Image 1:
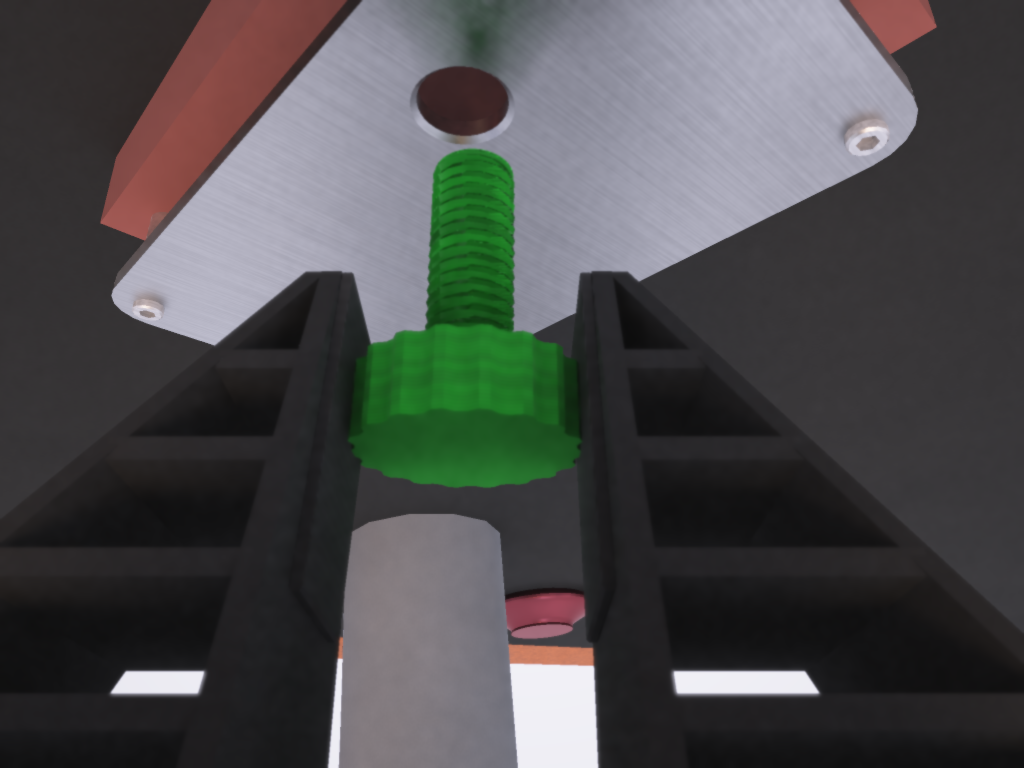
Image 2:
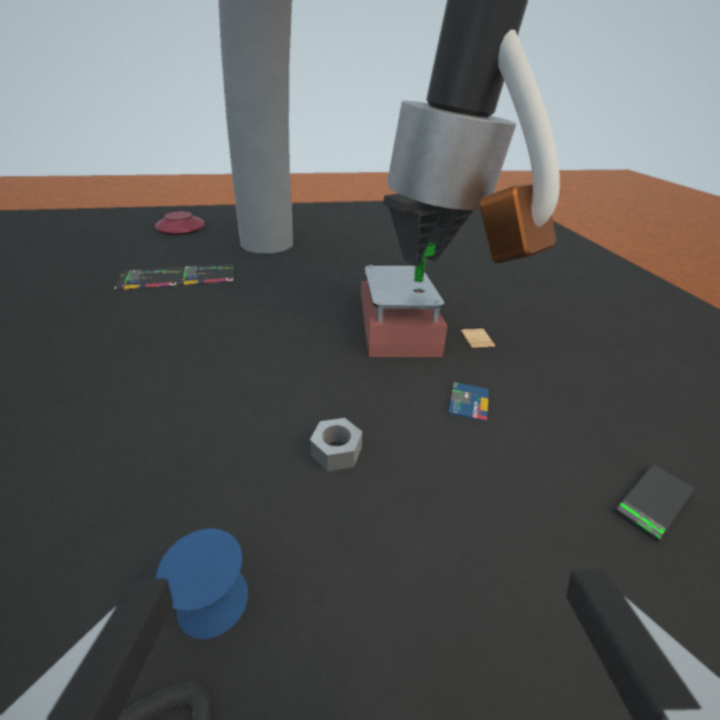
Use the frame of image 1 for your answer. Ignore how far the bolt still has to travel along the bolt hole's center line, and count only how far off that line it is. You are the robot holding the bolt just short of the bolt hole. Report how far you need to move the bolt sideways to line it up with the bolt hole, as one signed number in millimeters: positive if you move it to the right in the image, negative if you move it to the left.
-1.3 mm
